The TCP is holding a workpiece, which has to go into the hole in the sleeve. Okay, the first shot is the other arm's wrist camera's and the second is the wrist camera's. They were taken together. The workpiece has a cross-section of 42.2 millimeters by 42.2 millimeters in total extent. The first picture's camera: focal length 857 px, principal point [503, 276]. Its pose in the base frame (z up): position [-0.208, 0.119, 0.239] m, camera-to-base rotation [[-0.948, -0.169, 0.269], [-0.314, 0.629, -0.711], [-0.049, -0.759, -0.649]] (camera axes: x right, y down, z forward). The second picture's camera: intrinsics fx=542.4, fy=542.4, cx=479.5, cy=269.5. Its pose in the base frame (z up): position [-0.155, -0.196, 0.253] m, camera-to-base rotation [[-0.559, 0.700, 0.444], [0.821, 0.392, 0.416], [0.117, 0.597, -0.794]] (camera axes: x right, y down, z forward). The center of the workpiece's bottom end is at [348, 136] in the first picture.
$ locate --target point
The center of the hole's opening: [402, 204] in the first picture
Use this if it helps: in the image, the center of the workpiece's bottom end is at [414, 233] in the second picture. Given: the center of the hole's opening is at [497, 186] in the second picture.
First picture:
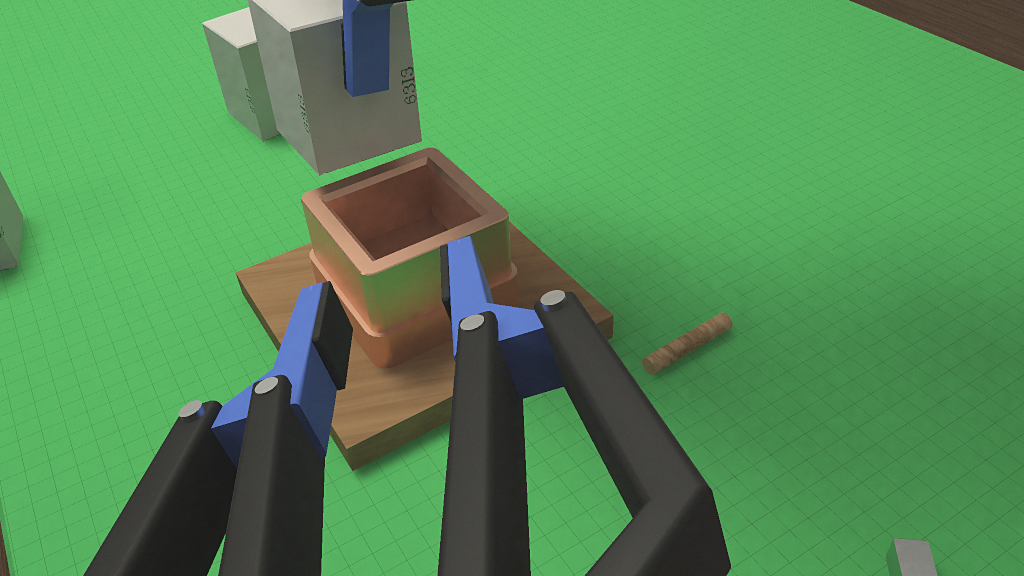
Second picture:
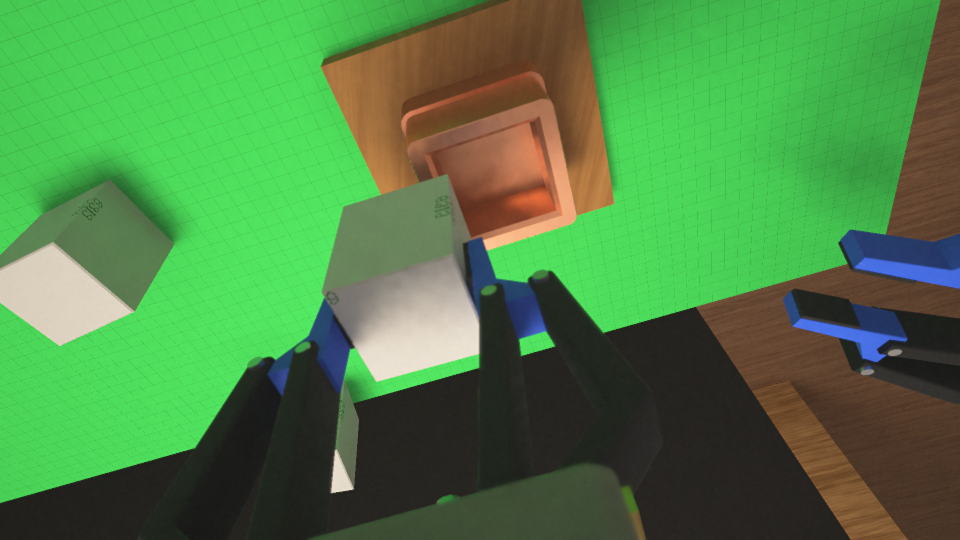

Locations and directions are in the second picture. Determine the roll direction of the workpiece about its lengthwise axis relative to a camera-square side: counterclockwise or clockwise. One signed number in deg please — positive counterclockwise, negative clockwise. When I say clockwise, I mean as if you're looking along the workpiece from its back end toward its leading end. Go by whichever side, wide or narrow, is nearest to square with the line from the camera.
22.4
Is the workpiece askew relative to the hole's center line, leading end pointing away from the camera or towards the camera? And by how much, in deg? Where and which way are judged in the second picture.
1.4° away
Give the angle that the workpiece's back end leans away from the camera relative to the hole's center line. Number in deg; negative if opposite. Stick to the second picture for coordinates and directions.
-1.4
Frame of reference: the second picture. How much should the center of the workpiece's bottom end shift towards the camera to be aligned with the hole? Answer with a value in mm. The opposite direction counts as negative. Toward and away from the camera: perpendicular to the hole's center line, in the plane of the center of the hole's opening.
9.0
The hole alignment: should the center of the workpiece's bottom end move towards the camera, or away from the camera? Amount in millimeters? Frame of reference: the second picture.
9.0 mm towards
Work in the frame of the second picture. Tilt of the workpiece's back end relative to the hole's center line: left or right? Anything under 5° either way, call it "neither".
neither
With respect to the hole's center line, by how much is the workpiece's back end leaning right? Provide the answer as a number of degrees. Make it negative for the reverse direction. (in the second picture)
-2.1
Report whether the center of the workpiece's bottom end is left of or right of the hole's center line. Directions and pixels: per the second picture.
Left
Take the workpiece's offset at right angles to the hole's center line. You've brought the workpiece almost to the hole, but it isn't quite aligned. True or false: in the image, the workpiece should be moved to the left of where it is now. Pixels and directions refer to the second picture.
False
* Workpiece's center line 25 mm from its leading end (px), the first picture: [338, 76]
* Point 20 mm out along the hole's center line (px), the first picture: [395, 158]
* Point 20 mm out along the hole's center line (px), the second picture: [504, 211]
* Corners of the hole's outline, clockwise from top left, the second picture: [430, 157], [535, 122], [557, 212], [463, 242]
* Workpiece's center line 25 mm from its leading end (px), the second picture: [413, 270]
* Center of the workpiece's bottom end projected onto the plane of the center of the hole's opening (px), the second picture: [414, 218]
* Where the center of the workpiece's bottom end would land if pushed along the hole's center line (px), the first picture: [353, 162]
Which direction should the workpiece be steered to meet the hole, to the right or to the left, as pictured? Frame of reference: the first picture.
It should be steered to the right.
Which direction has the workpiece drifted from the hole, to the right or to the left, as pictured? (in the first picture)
It has drifted to the left.
